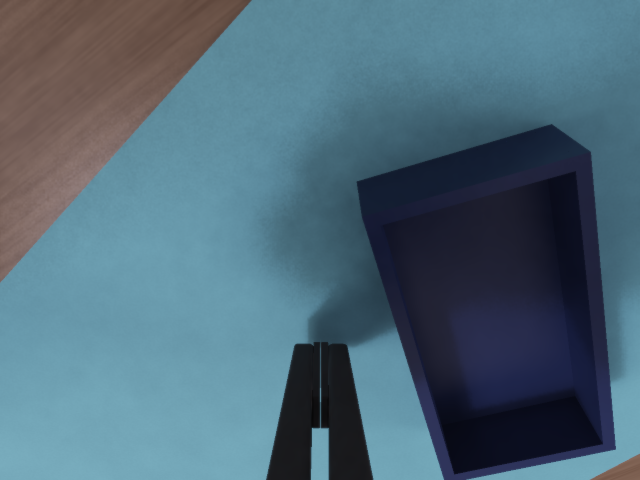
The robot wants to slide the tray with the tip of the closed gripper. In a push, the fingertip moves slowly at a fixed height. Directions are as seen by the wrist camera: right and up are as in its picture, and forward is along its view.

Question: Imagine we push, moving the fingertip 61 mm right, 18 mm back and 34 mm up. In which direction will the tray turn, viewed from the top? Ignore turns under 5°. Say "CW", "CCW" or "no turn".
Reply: CW
